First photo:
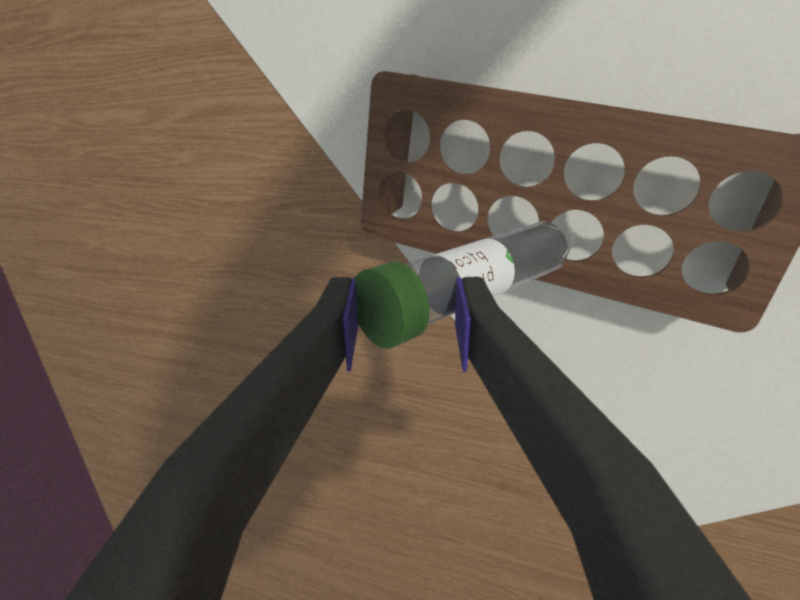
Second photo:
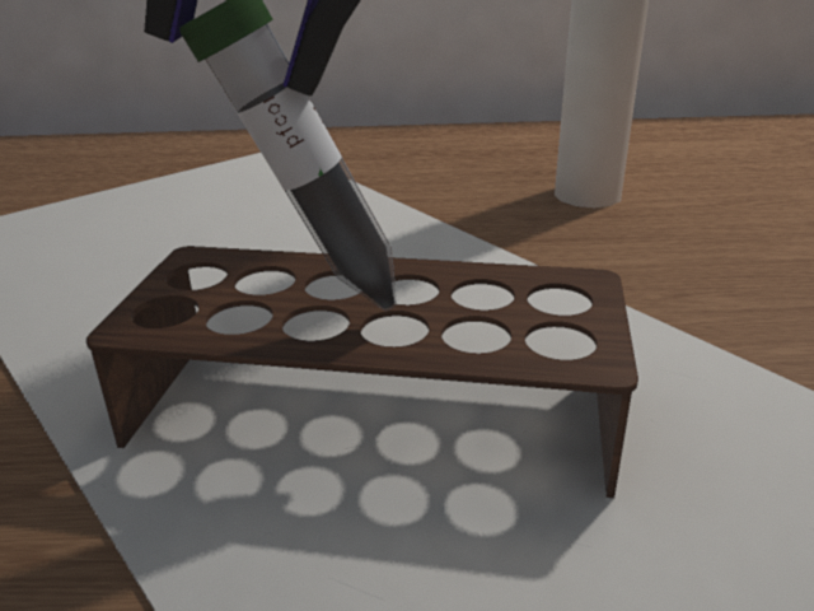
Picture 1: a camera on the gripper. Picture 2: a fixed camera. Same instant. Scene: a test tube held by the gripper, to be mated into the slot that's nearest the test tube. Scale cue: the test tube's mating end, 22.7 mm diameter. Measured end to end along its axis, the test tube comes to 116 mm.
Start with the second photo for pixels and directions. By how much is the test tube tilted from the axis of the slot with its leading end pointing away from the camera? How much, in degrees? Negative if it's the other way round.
-3
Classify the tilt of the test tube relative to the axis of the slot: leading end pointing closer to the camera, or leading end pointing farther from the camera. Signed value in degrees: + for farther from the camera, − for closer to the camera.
-3
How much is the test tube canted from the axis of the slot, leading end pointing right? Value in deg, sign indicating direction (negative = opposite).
26
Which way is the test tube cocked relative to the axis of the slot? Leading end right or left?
right
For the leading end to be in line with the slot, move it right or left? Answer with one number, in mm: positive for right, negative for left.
1.5
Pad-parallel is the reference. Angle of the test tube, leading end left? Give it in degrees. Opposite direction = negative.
-48
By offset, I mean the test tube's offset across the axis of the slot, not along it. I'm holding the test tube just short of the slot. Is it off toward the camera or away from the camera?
It's off away from the camera.
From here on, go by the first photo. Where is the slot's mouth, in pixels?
(574, 236)
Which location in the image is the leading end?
(569, 237)
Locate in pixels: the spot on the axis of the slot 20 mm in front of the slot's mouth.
(570, 249)
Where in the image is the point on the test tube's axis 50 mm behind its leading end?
(502, 262)
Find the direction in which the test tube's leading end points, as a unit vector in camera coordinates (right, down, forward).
[0.75, -0.28, 0.60]
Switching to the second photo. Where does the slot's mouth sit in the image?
(394, 327)
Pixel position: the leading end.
(389, 306)
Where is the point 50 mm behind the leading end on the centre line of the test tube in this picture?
(323, 191)
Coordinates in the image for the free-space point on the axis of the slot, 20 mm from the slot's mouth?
(393, 280)
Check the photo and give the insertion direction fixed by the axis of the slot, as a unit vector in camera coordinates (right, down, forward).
[0.02, 0.87, 0.50]
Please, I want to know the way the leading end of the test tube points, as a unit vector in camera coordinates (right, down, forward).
[0.45, 0.79, 0.41]
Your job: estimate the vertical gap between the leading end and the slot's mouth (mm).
8.2 mm
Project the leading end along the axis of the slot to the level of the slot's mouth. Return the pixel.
(390, 325)
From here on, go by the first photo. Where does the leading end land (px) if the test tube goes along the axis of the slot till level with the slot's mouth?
(571, 232)
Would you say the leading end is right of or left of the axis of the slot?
left
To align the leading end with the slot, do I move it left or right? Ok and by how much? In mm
right, 1.9 mm
